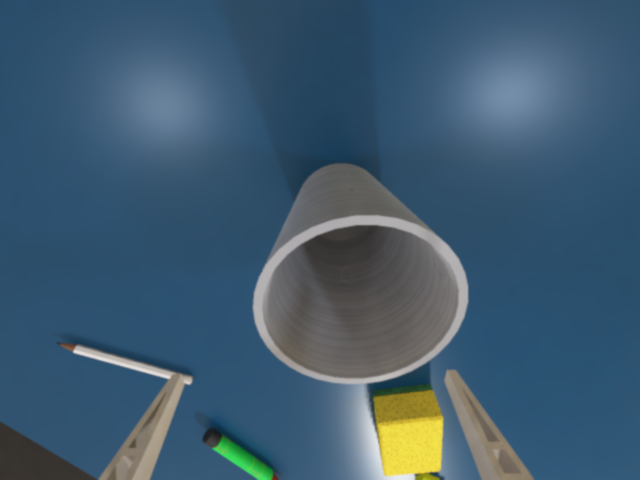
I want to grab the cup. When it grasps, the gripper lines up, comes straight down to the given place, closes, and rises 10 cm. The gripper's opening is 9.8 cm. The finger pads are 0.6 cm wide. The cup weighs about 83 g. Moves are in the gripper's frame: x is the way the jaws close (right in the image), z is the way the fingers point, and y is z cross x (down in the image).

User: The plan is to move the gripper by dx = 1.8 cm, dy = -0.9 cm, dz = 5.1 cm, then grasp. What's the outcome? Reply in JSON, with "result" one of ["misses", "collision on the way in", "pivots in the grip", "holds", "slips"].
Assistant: {"result": "holds"}

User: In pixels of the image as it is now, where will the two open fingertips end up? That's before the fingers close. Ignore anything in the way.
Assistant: (252, 279) and (448, 277)

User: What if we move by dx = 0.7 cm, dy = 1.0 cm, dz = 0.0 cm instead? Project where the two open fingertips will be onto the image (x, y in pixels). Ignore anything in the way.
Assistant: (205, 395) and (457, 391)

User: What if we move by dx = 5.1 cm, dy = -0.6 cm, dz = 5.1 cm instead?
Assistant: (318, 282) and (512, 281)

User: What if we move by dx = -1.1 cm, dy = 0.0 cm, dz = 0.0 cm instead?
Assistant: (152, 379) and (415, 375)

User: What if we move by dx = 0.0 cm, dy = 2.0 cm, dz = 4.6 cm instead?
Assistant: (221, 330) and (407, 328)
